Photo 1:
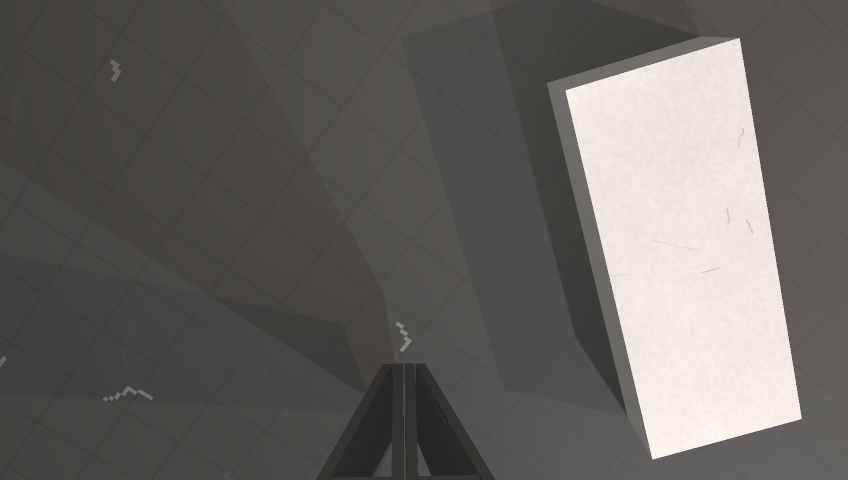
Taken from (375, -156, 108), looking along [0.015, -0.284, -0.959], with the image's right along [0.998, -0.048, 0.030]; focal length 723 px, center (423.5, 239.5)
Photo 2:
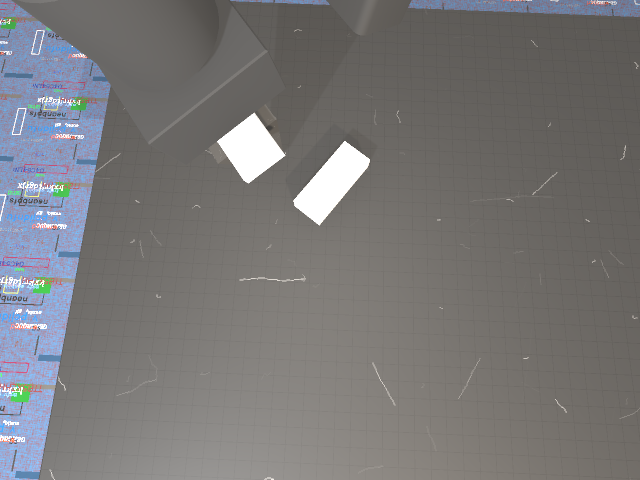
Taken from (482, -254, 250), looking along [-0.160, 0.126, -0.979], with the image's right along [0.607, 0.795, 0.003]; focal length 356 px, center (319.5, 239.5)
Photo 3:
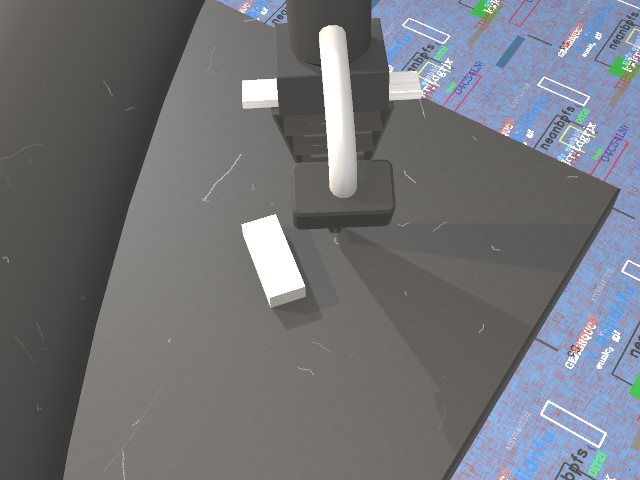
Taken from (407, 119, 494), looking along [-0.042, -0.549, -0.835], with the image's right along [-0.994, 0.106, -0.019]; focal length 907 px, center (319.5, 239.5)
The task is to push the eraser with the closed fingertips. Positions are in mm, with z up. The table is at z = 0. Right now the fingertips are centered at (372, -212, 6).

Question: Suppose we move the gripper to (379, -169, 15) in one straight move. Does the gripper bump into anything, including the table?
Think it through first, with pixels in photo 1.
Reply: Path of the gripper's tip: (404, 401) to (443, 130)
Height above the table: 6 mm to 15 mm
Nothing is in the way.
Answer: No.
